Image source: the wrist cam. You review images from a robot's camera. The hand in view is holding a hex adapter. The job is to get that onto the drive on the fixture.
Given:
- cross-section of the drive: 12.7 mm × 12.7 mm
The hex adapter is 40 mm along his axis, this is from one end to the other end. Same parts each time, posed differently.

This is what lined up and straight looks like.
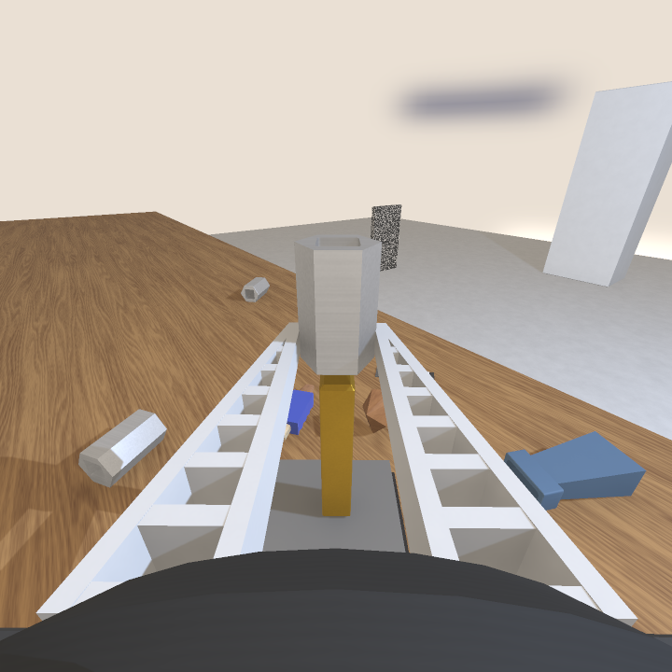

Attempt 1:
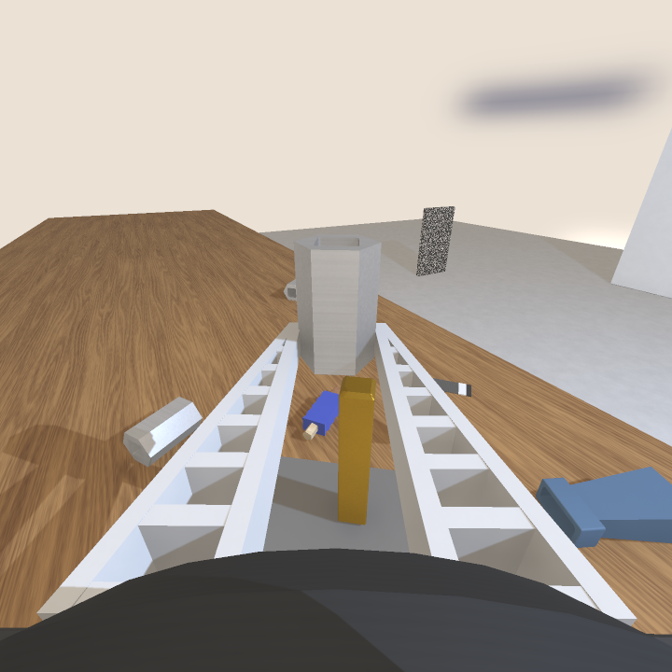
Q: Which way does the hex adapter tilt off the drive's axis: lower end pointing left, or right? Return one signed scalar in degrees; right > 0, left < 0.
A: 0

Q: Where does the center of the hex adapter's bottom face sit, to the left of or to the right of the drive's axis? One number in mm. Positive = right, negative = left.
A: -7.9

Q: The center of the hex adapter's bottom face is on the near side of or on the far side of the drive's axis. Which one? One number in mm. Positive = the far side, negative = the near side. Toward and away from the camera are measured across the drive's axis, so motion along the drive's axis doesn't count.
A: +1.6
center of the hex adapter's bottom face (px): [336, 357]
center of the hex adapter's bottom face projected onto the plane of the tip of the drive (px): [336, 381]

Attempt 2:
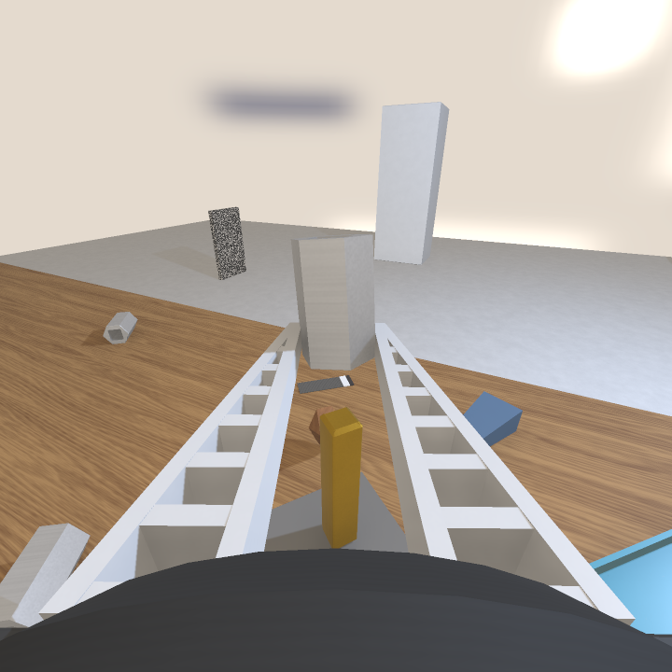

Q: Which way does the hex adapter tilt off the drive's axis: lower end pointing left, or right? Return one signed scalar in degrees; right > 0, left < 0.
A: +4

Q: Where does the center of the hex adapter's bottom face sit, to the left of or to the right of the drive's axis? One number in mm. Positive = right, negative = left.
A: -1.2

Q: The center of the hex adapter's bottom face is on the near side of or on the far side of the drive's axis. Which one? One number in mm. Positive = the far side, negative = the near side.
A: +2.5
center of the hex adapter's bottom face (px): [338, 356]
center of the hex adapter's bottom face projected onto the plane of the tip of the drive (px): [337, 413]

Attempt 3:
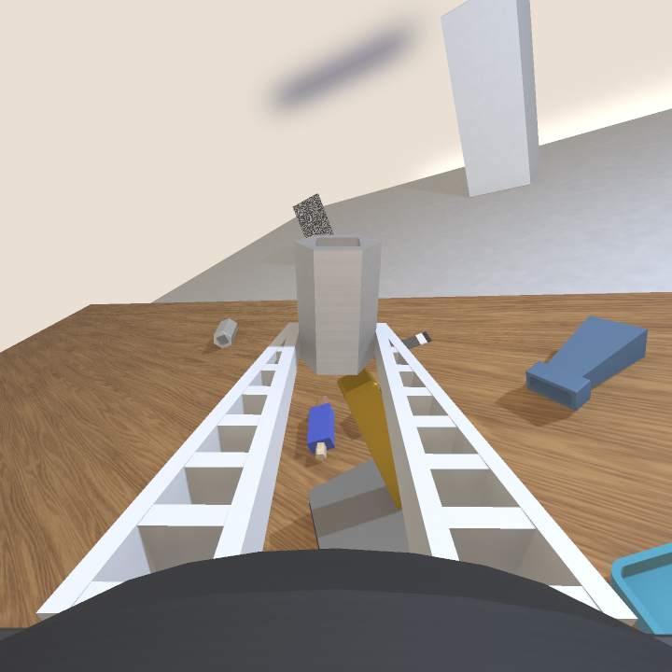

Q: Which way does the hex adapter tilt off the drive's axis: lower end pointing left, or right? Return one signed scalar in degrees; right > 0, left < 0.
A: -21

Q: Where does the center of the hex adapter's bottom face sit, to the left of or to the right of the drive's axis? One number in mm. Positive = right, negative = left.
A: -2.5

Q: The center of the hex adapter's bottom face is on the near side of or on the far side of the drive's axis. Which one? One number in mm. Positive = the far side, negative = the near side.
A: +1.9
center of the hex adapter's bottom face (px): [337, 357]
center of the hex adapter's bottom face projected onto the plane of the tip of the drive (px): [347, 379]

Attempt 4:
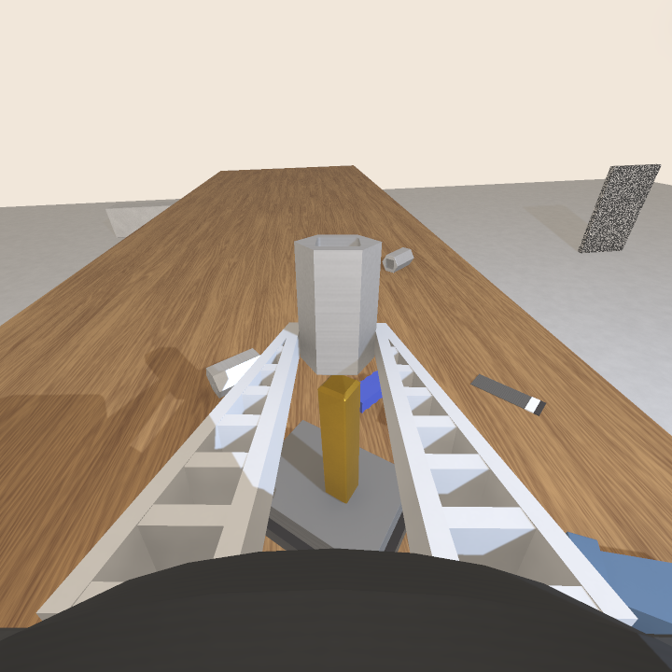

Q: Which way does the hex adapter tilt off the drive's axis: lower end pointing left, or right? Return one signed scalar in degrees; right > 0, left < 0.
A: -2

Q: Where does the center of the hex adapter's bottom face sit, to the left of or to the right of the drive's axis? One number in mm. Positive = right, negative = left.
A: -0.4

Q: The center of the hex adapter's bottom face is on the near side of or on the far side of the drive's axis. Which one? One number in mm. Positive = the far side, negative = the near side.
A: -3.3
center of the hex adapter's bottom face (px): [337, 357]
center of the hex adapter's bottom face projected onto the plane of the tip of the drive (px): [338, 388]

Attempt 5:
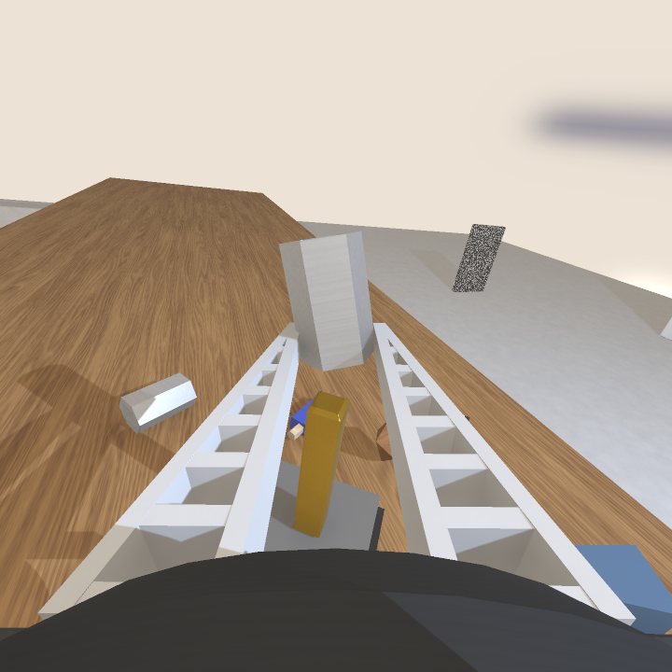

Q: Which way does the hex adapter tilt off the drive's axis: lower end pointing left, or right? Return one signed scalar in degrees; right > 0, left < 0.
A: +17

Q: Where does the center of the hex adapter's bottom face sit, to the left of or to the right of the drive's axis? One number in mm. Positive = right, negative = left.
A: +0.9

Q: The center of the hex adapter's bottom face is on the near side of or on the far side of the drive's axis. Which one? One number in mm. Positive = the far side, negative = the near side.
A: +4.1
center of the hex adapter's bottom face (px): [339, 356]
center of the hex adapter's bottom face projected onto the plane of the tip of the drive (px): [332, 395]

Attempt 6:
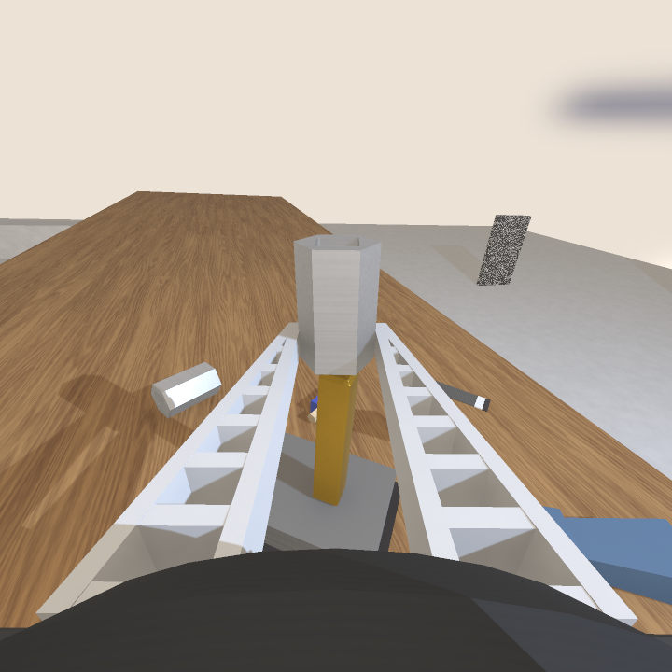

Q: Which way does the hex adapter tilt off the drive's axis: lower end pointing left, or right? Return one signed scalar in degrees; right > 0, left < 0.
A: +4

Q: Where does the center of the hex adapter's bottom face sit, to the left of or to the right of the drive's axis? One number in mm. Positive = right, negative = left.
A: -1.6

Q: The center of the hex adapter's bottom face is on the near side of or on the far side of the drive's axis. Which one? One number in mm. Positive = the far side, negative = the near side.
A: -5.7
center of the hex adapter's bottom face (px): [336, 357]
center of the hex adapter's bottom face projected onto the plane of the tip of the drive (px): [335, 378]

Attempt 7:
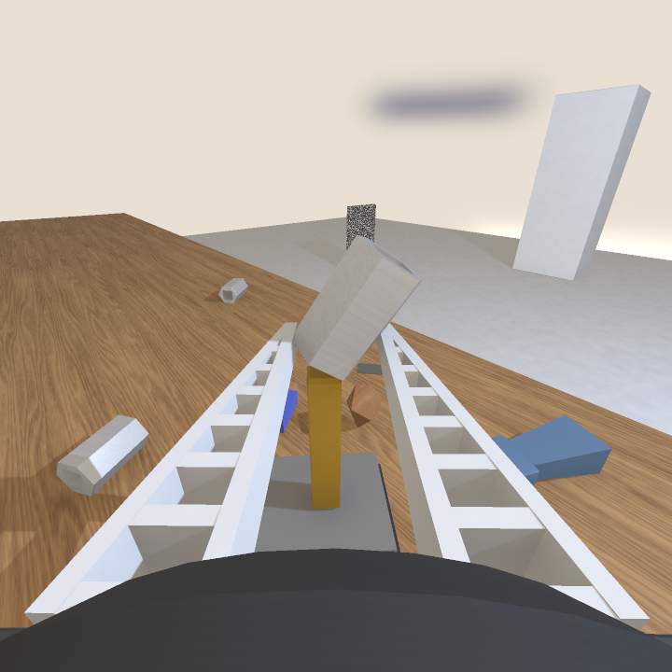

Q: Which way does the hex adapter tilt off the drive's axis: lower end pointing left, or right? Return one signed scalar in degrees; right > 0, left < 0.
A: -32

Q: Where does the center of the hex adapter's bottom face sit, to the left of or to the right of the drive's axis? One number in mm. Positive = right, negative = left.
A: -0.1

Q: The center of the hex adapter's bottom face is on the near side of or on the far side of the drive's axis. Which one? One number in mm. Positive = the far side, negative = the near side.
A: -3.5
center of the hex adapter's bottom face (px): [323, 354]
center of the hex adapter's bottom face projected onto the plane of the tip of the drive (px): [323, 376]
